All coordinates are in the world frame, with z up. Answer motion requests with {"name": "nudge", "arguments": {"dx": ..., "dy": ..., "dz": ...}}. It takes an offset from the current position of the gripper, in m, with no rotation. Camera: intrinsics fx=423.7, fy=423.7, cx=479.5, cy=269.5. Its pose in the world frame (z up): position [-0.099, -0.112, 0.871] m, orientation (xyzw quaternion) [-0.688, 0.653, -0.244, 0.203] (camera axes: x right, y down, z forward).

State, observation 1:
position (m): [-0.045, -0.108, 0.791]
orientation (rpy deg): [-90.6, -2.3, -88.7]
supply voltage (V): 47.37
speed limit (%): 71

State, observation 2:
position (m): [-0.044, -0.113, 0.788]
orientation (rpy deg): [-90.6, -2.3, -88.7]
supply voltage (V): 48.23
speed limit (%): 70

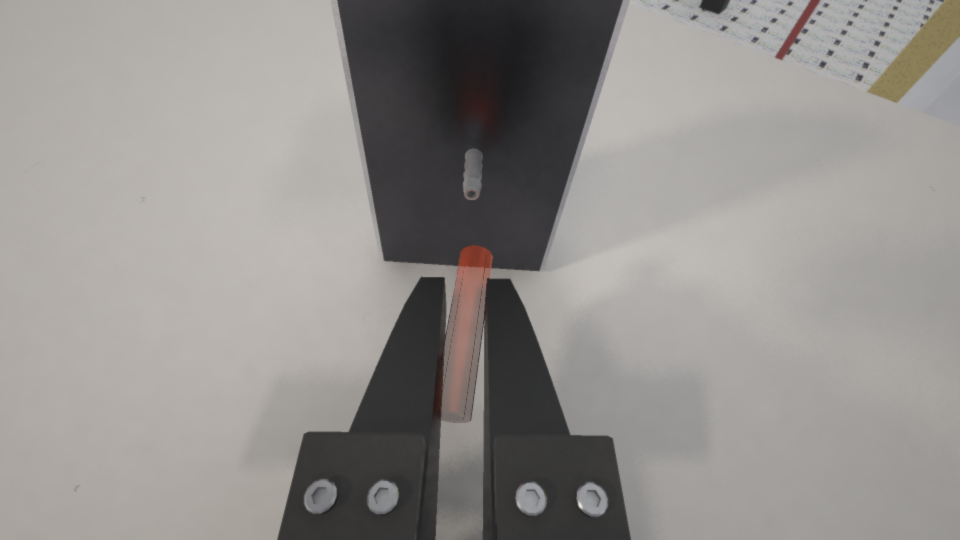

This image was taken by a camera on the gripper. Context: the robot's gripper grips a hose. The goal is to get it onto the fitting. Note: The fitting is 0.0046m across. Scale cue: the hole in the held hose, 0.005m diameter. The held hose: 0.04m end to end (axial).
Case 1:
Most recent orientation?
[-90.6, -2.3, -88.7]
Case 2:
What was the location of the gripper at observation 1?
[-0.045, -0.108, 0.791]
